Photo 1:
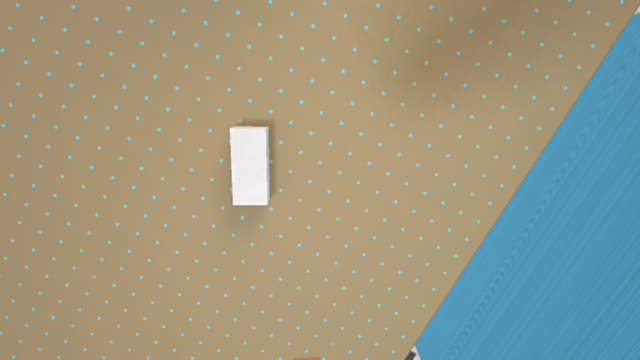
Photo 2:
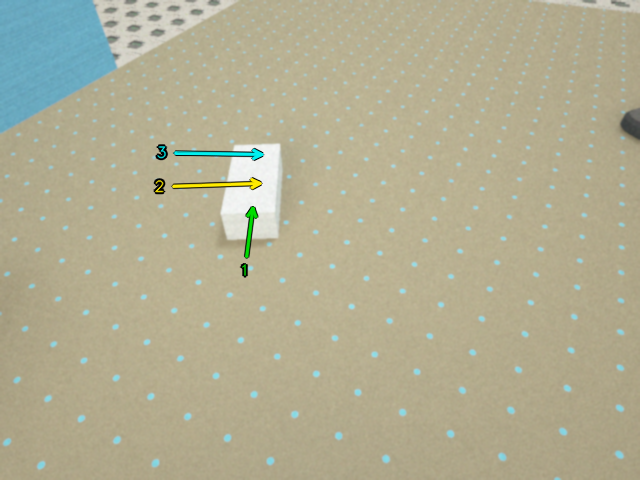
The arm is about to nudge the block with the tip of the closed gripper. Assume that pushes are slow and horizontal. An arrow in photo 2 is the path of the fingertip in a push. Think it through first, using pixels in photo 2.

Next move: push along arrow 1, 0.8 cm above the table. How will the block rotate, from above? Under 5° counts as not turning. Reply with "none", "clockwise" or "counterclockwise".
Center of mass: [255, 189]
Path: [246, 256] to [252, 208]
The line of the push goes through the center of mass.
That leaves almost no lever to turn it.
Answer: none
